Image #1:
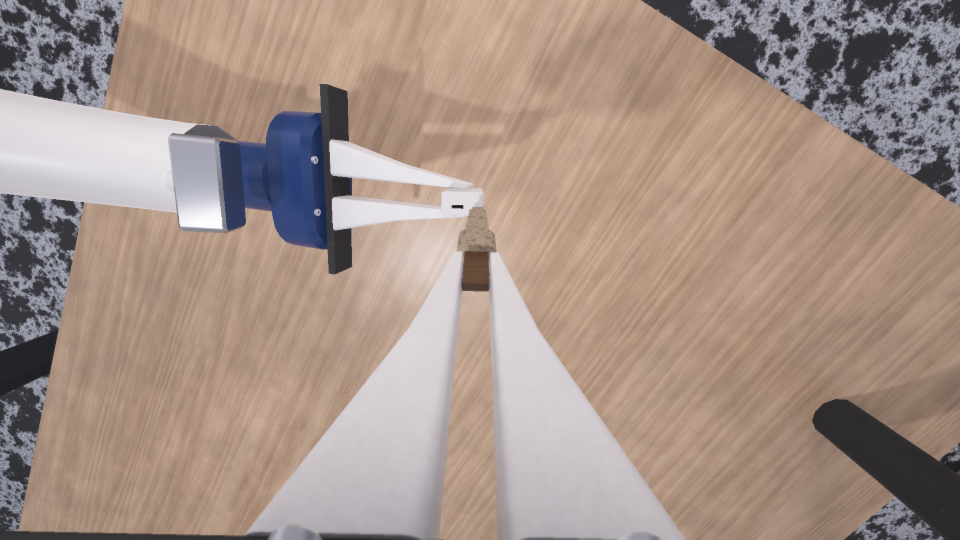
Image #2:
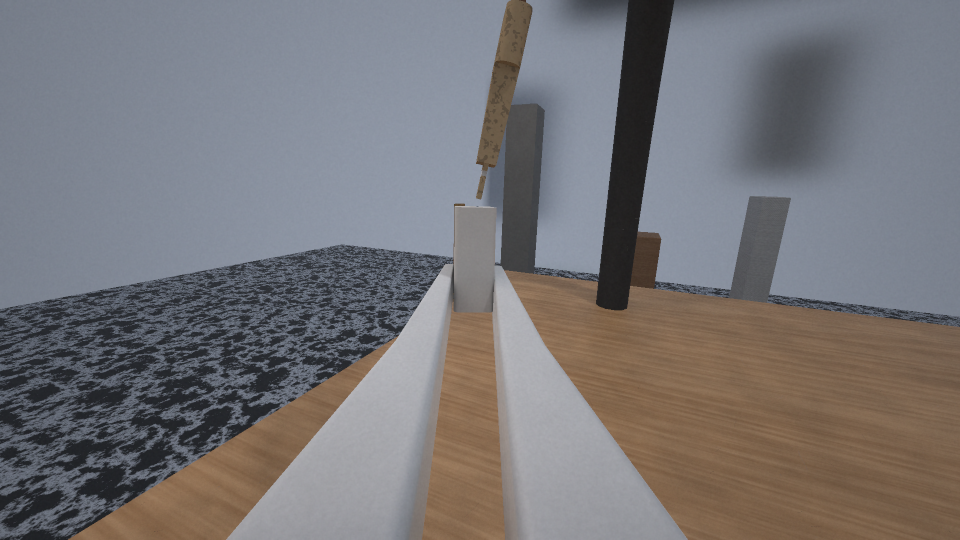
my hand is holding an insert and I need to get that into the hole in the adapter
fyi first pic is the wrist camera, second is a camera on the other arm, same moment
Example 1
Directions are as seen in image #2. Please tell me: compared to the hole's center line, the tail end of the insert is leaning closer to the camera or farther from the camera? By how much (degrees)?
1° farther
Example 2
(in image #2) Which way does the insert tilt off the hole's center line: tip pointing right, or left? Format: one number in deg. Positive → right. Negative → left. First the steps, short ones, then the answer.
Tip at (478, 198)
50 mm back along its center line: (508, 57)
If it were straight, that would be at (481, 52)
The difference has a component of 26.8 px right
At about 2.85 px/mm, that's 26.8 / 2.85 = 9.4 mm
Its tail end leans asin(9.4 / 50) = 11° that way, so its tip points left
Final answer: -11
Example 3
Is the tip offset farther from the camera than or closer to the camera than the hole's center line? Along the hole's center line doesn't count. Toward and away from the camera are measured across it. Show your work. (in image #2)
Tip at (478, 198), hole at (479, 206)
Gap along the axis ≈ 2.8 mm
Pushed straight in, it lands at (478, 206)
Its miss has a component of 0.5 px farther from the camera
Scale that way ≈ 0.04 px/mm
Offset = 0.5 / 0.04 = 12.5 mm
Final answer: Farther
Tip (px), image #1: (477, 208)
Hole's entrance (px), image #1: (457, 206)
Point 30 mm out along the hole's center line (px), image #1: (453, 213)
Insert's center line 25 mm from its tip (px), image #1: (477, 223)
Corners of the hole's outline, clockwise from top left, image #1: (451, 204), (463, 205), (463, 208), (451, 208)
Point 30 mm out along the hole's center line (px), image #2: (481, 114)
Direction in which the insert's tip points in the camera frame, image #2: [-0.21, 0.96, 0.17]
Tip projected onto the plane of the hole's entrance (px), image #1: (477, 207)
